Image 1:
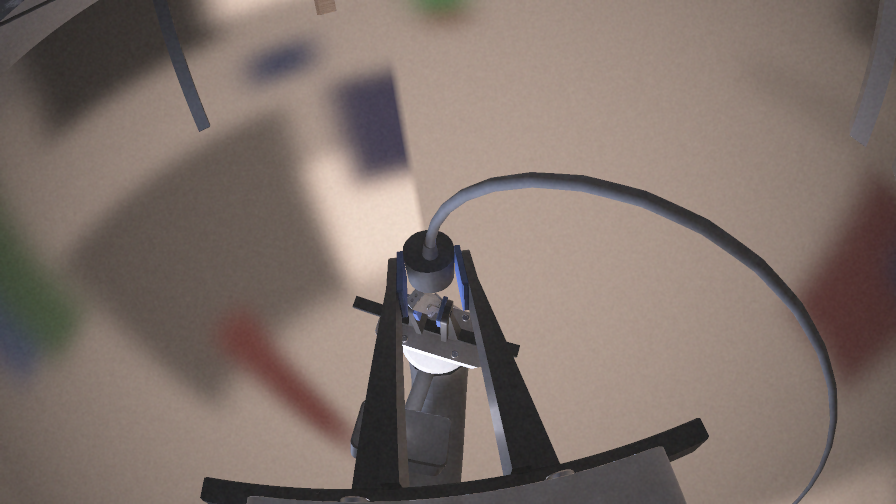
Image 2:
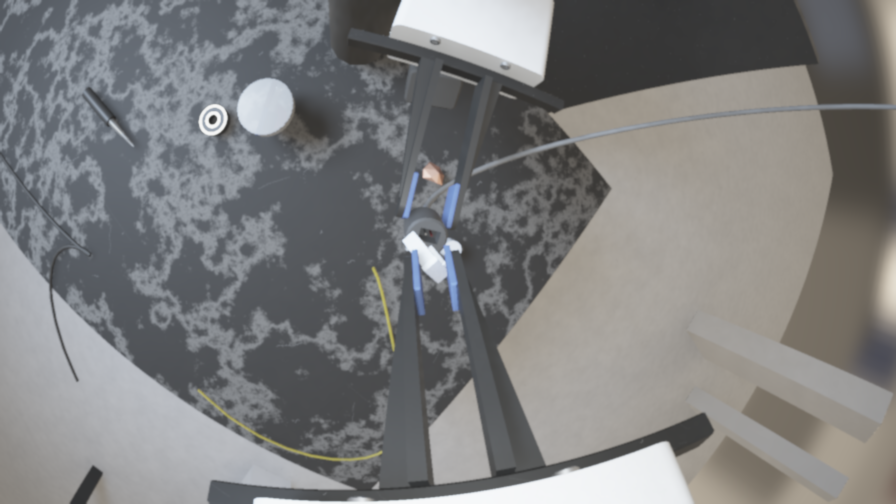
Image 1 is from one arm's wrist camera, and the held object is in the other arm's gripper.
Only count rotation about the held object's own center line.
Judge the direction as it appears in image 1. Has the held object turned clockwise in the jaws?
yes

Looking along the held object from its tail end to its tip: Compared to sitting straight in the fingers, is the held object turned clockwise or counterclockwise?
counterclockwise

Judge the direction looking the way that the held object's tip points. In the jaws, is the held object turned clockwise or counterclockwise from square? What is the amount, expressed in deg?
counterclockwise, 26°
